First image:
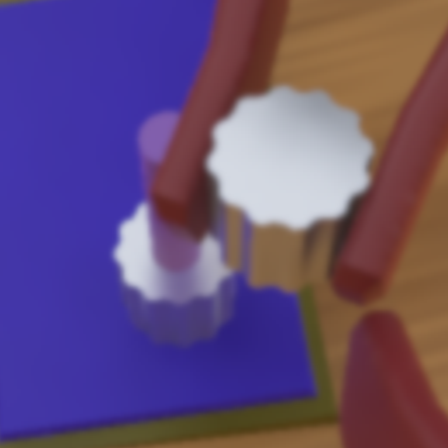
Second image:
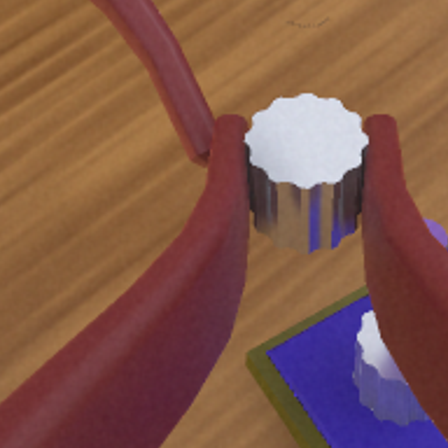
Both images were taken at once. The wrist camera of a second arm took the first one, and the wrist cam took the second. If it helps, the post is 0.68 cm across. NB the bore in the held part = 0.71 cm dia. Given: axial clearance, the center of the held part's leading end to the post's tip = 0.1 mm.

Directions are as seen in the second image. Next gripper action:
Shift the held part 16 mm right and 4 mm closer to the camera. Then push it straight on.
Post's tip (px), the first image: (168, 137)
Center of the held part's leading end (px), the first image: (283, 225)
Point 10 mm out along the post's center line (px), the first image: (165, 88)
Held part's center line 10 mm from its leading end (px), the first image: (288, 179)
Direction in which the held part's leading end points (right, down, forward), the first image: [0.12, 0.38, 0.92]
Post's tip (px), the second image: (423, 238)
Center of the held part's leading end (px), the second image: (306, 206)
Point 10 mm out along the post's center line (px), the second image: (430, 194)
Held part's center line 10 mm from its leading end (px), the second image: (306, 161)
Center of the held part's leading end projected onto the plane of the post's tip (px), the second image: (306, 206)
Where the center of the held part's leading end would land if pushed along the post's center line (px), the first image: (283, 226)

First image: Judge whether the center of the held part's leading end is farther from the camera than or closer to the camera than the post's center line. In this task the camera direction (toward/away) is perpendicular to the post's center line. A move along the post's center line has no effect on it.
Closer
